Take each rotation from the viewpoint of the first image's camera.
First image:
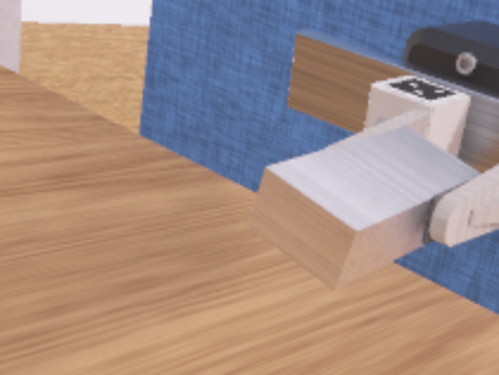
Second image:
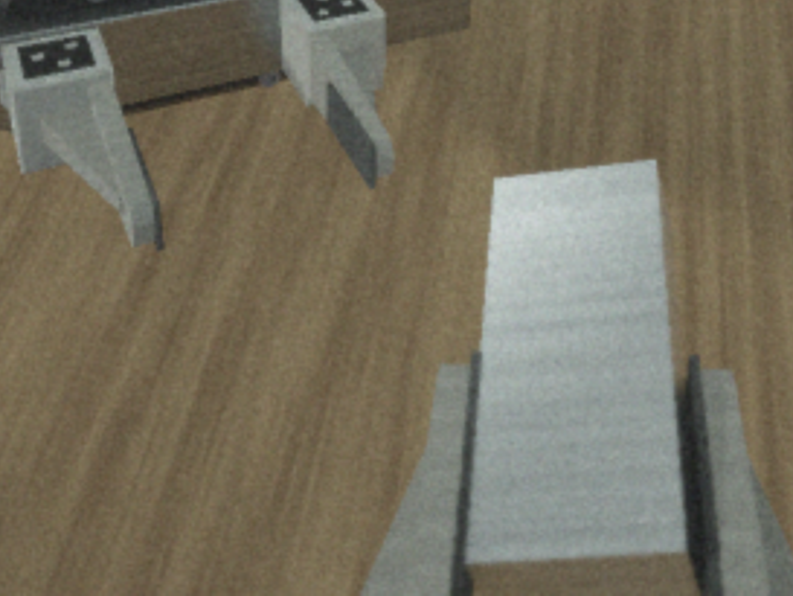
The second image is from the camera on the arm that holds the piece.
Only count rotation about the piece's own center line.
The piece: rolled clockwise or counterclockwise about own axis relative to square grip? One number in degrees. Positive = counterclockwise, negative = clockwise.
-11.2
